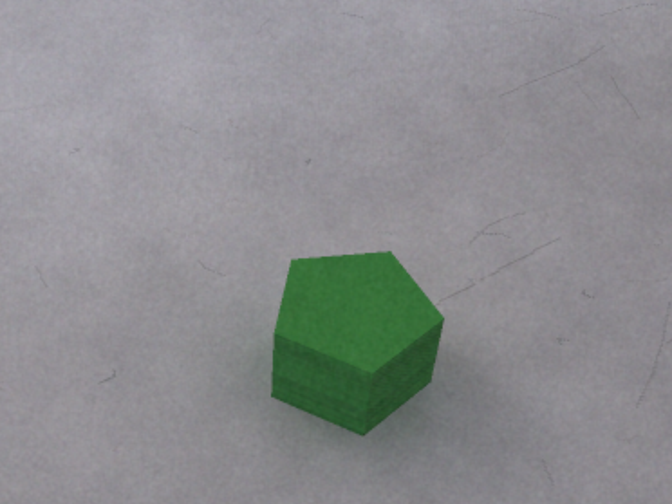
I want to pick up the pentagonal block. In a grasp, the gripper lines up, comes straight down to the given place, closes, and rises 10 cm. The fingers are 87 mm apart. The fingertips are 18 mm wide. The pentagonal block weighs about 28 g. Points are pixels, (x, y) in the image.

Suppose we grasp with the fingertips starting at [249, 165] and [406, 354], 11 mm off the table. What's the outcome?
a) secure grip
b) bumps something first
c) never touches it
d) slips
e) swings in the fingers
b
